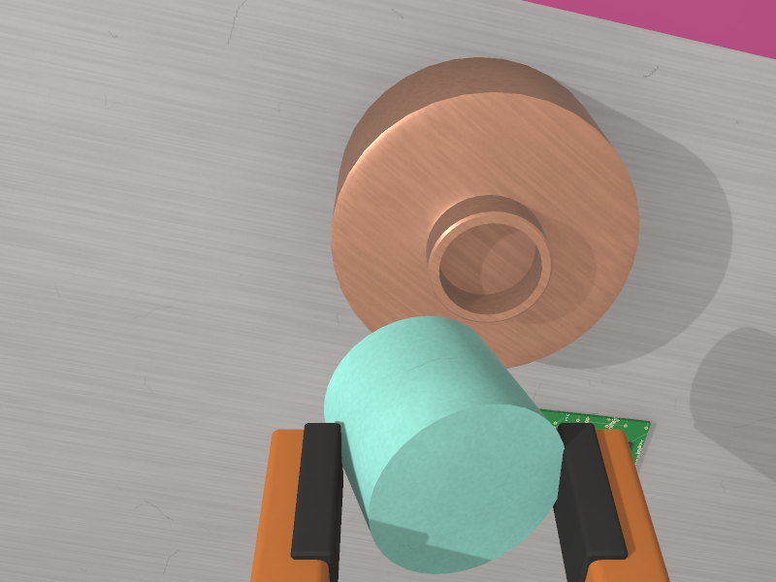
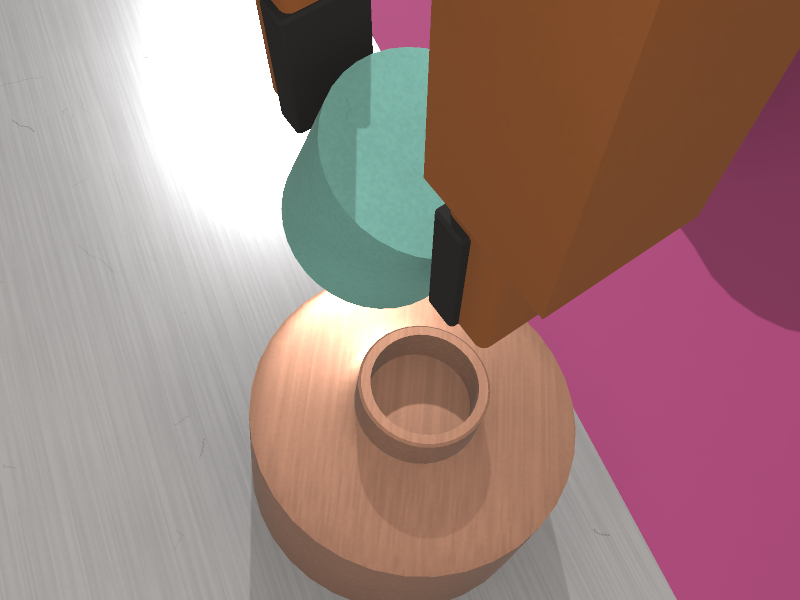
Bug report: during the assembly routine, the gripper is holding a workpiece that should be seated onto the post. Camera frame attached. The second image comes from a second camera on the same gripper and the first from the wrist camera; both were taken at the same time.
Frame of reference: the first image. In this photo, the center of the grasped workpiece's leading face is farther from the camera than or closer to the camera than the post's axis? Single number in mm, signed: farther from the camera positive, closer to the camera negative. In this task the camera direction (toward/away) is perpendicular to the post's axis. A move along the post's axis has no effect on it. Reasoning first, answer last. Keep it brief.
The first image: leading end at [411, 394], post at [490, 270]
The second image: leading end at [375, 217], post at [425, 383]
Let g be the gap along the axis, d the offset away from the first image's camera, and s the offset to the right in the first image
s ≈ -20.2 mm
In the first image it looks 20.0 mm out along the axis: 0.47 g + 0.87 d + 0.1 s = 20.0
In the second image it looks 25.4 mm out along the axis: 0.45 g - 0.8 d - 0.4 s = 25.4
Solving: g = 42.6 mm, d = 2.3 mm
Answer: +2.3

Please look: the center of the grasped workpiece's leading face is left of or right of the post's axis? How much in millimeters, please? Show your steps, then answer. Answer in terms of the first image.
Leading end at [411, 394], post at [490, 270]
Gap along the axis ≈ 42.0 mm
Pushed straight on, it lands at [406, 290]
Its miss has a component of 85.5 px left
Scale that way ≈ 4.23 px/mm
Offset = 85.5 / 4.23 = 20.2 mm
Answer: Left, 20.2 mm

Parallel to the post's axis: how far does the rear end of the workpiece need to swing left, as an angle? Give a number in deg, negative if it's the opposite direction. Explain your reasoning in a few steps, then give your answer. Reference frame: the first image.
Leading end at [411, 394]
20 mm back along its center line: [449, 458]
If it were straight, that would be at [414, 463]
The difference has a component of 35.5 px right
At about 5.77 px/mm, that's 35.5 / 5.77 = 6.2 mm
Its rear end leans asin(6.2 / 20) = 18° that way, so its leading end points left
Answer: +18
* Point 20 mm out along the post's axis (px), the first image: [500, 313]
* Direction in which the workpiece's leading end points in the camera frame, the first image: [-0.31, -0.45, 0.84]
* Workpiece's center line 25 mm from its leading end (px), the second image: [420, 161]
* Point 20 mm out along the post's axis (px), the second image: [440, 340]
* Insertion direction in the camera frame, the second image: [-0.13, 0.51, 0.85]
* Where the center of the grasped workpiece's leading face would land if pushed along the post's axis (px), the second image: [355, 327]

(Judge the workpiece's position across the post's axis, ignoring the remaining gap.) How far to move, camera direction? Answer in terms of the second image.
9.2 mm toward the camera.

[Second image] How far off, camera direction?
9.2 mm too far from the camera.

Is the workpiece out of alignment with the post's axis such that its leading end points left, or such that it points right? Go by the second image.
Left

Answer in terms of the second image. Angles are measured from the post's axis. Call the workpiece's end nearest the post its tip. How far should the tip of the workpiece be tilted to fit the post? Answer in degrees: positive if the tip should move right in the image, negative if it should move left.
+14°
